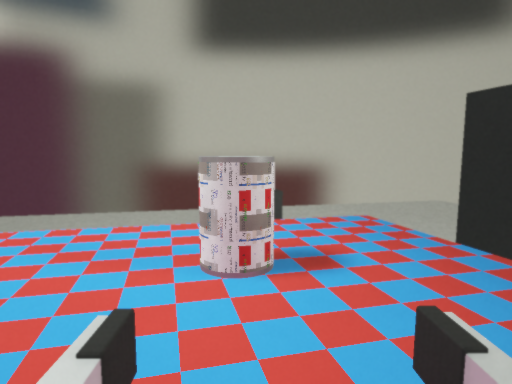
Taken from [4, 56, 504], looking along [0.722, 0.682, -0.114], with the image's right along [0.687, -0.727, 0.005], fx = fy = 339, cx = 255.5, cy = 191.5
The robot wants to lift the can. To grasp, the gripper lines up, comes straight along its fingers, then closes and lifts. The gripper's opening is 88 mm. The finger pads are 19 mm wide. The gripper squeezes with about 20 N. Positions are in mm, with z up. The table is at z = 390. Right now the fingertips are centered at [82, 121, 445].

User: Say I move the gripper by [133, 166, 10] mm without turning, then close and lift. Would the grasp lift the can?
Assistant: No.

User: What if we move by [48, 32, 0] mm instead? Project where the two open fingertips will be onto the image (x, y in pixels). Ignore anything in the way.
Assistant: [197, 275] and [378, 274]

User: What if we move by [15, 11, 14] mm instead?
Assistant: [158, 276] and [398, 274]

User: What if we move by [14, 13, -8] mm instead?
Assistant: [156, 332] and [390, 329]

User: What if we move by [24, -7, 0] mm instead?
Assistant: [211, 321] and [458, 318]
